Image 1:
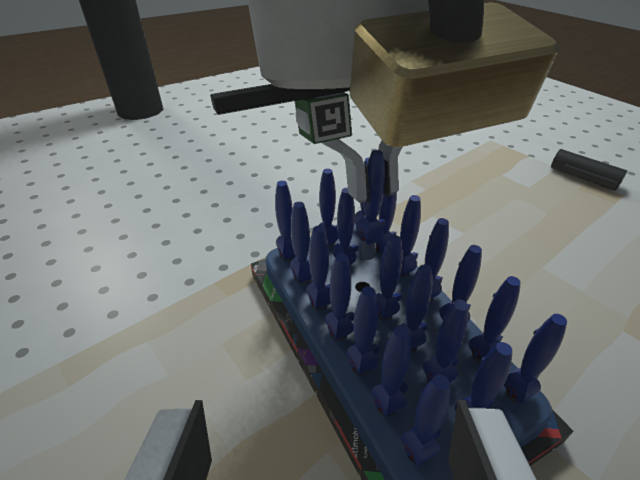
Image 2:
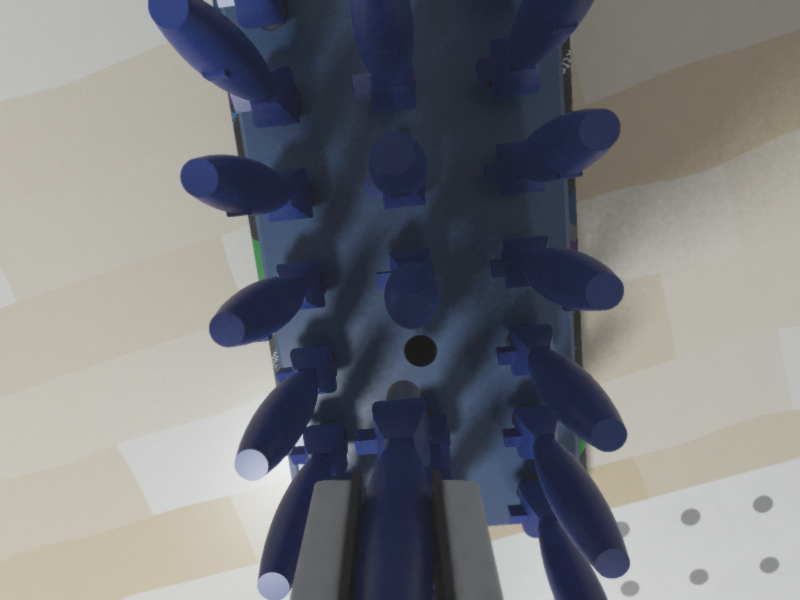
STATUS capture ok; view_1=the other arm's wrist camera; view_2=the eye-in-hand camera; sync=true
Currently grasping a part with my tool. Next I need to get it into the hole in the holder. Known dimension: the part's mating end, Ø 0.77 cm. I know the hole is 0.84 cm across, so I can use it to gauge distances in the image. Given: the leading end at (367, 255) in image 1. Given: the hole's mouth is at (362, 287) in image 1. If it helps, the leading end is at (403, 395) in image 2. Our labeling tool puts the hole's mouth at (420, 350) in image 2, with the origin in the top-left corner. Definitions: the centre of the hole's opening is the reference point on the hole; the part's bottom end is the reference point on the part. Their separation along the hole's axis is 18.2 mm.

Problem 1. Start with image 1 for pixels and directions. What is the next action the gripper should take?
Move the part 1.1 mm to the left and 6.3 mm nearer to the camera. Then guide it straight in.
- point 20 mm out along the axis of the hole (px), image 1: (365, 260)
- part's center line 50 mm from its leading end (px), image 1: (375, 174)
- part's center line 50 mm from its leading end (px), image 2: (394, 568)
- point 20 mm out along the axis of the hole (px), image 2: (422, 377)
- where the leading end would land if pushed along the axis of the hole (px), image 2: (405, 368)
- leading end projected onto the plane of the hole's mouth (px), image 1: (365, 279)
